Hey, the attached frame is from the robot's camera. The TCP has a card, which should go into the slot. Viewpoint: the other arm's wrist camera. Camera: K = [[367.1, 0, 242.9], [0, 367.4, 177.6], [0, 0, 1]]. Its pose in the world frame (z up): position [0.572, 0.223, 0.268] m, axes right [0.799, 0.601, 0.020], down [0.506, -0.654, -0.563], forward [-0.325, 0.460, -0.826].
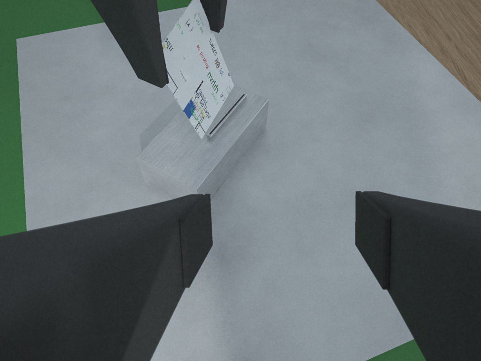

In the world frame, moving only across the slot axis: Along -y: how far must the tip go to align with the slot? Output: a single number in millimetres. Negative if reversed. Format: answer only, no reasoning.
-13.2
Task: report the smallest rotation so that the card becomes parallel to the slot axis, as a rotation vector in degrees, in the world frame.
[-15, 8, 0]
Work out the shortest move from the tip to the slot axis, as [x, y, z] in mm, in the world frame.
[-0.9, 13.2, 0.0]
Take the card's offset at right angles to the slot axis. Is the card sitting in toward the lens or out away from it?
in
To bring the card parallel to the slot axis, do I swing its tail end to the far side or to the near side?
Far side
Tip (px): [218, 111]
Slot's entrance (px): [227, 113]
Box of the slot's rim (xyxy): [209, 94, 244, 134]
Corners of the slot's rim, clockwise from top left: [243, 94], [244, 95], [211, 134], [209, 133]
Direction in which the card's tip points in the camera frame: [0.24, 0.43, 0.87]
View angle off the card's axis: 41 deg
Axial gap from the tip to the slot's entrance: 13.2 mm
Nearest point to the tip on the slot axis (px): [227, 101]
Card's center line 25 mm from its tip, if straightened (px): [216, 87]
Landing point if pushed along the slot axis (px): [218, 123]
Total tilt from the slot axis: 17 deg
